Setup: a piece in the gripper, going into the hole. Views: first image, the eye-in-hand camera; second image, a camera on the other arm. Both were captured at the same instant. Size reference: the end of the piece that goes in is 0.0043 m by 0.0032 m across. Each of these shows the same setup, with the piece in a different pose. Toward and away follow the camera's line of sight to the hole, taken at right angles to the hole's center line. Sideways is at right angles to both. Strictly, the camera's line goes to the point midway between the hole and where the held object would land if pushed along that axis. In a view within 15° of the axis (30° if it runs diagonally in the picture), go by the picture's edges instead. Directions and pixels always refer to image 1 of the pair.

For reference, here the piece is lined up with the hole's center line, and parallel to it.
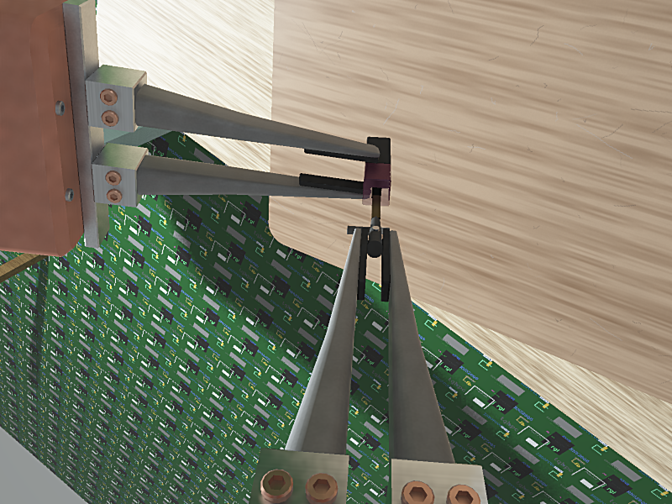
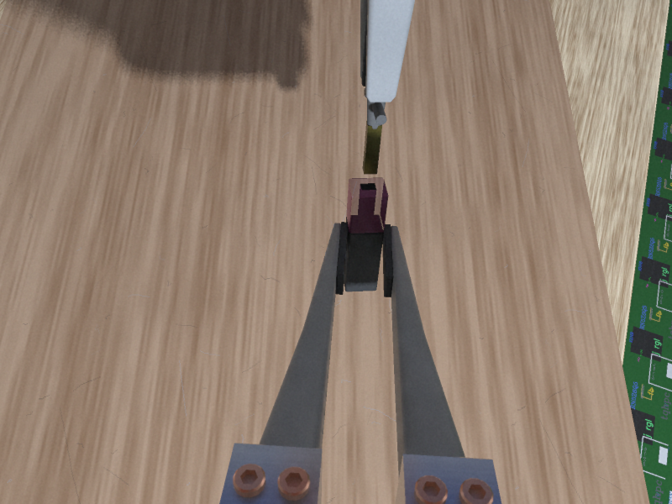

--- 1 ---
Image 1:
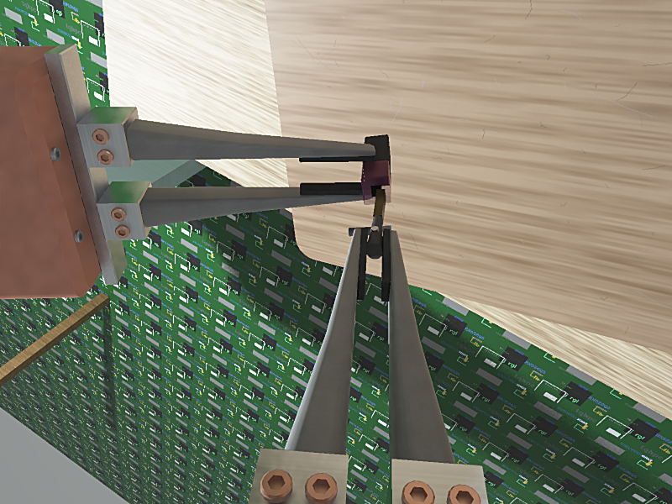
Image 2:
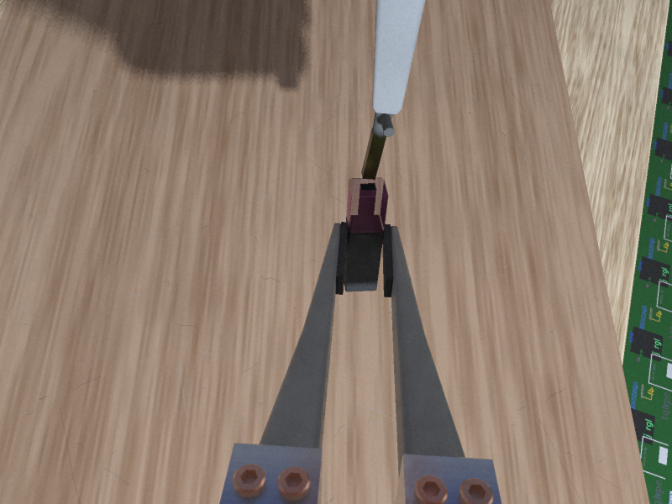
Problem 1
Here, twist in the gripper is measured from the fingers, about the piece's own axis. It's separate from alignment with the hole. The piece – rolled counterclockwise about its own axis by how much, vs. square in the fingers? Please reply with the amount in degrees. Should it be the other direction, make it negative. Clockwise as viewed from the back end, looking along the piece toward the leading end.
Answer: 10

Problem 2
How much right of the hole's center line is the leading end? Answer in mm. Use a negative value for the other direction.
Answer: 2.1

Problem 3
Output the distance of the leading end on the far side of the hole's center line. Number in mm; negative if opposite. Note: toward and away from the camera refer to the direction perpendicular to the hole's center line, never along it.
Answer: -0.2

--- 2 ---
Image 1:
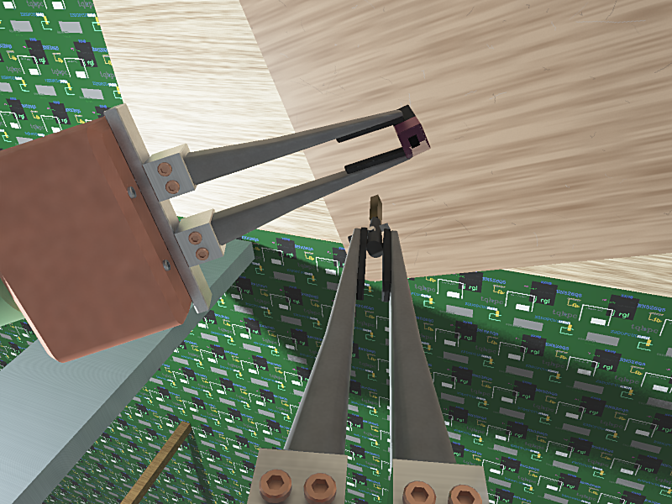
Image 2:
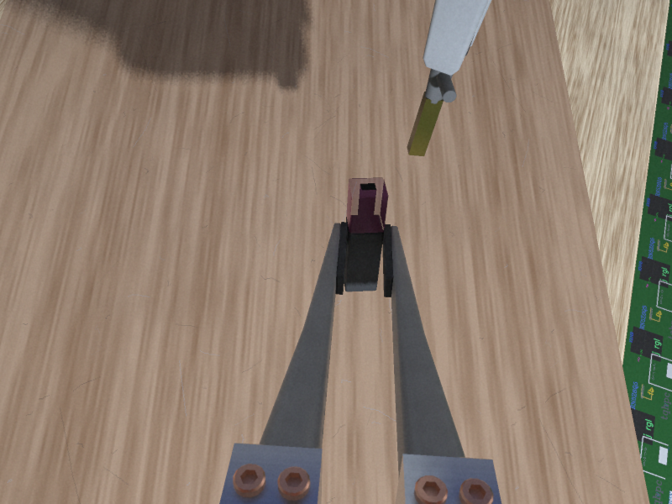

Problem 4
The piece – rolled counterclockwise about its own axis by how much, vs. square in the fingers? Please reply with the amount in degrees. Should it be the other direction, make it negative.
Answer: 26

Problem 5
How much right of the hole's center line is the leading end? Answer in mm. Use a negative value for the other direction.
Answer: -21.6

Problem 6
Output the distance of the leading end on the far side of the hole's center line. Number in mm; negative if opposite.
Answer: 9.3
